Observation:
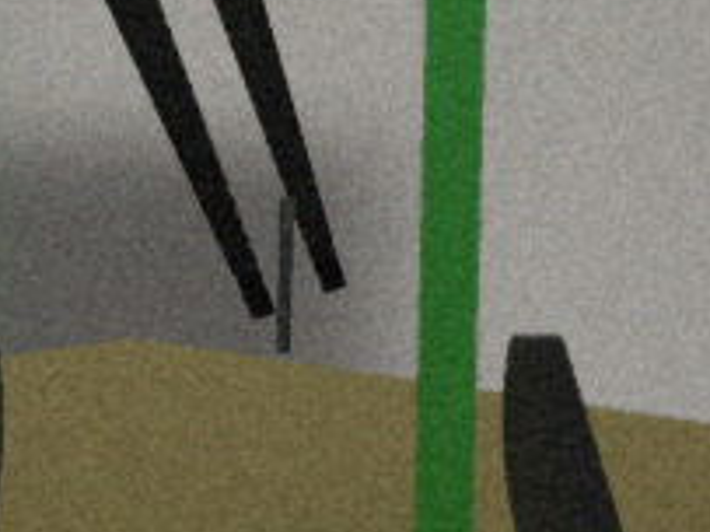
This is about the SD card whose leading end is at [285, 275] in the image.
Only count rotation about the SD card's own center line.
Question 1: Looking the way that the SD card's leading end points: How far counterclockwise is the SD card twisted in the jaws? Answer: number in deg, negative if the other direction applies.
23

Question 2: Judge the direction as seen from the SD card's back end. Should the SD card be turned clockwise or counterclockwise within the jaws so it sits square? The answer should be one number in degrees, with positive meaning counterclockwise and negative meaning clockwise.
-23
